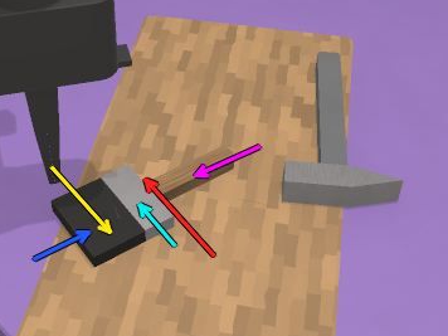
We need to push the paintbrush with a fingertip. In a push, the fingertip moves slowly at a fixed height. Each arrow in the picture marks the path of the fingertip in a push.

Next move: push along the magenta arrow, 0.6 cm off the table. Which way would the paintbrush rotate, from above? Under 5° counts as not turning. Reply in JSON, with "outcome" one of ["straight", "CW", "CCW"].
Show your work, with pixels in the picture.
The push goes from (258, 146) to (196, 175).
In the picture, it goes mostly left.
The center of mass is at (137, 201).
The push's line passes through the center of mass.
Pushing left, through the center of mass, slides it with almost no turn.
Answer: {"outcome": "straight"}
